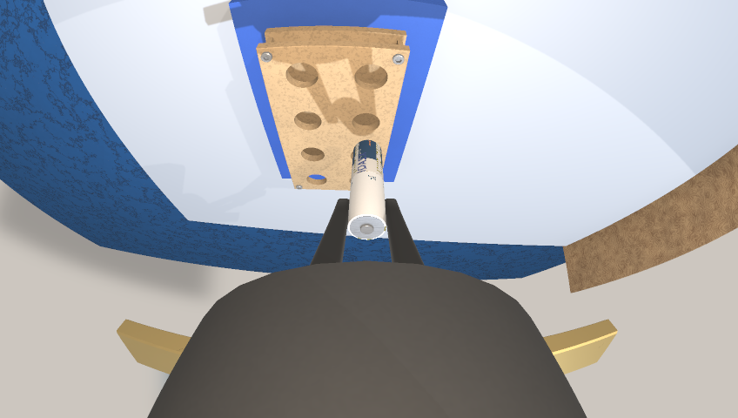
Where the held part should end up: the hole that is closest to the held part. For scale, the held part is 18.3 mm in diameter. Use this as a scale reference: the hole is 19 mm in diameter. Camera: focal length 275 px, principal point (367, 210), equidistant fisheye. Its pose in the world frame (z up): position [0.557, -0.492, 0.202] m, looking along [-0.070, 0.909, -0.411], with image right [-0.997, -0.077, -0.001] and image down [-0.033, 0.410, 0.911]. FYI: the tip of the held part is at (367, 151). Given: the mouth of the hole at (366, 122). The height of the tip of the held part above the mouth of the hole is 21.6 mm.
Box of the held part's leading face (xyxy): [353, 139, 381, 163]
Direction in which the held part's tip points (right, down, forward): [0.00, -0.71, 0.70]
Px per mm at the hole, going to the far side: 1.0
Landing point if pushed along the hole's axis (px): (367, 126)

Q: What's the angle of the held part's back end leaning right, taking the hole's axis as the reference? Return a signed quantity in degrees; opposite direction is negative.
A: 0

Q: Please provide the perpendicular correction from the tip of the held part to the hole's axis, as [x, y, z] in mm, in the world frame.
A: [1.3, -4.1, 0.0]

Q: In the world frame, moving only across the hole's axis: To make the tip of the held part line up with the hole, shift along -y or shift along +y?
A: -y

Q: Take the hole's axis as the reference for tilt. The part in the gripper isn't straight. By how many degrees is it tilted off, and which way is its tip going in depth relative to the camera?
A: 20°, tip away from the camera

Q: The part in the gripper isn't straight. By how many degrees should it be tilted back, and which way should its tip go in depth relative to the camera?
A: 20°, tip toward the camera

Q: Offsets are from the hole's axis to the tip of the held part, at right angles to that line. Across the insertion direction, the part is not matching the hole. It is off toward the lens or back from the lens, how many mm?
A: Back from the lens, 4 mm.

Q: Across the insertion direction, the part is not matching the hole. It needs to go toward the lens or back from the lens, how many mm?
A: Toward the lens, 4 mm.
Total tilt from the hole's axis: 20°
